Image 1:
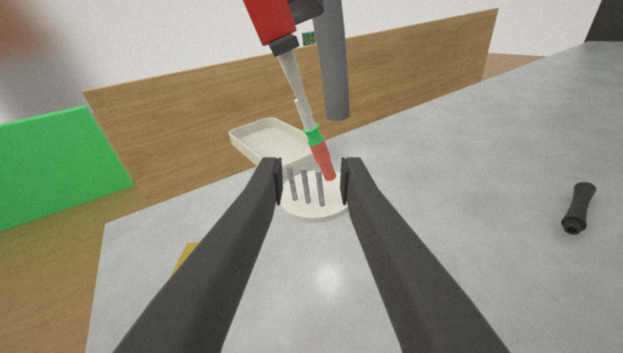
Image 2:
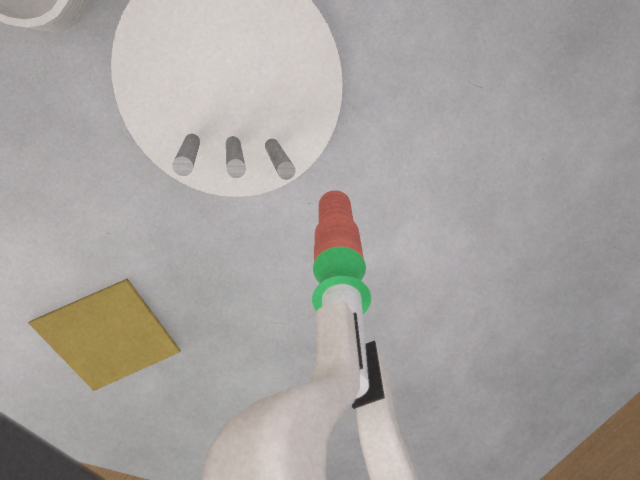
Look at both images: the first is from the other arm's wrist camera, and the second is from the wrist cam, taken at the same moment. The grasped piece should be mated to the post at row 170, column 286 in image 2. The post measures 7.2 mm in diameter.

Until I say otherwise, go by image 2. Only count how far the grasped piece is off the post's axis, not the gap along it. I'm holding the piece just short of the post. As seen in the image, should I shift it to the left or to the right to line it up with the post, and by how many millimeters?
To the left, 18.8 mm

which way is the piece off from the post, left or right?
right

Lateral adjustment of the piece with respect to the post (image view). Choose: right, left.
Left

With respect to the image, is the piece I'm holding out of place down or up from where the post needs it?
down

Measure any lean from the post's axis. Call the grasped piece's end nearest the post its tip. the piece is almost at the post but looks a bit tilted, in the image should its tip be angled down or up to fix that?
its tip should be angled down.

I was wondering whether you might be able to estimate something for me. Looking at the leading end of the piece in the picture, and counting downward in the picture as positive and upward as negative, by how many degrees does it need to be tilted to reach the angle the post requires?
+6°

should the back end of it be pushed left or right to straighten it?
right
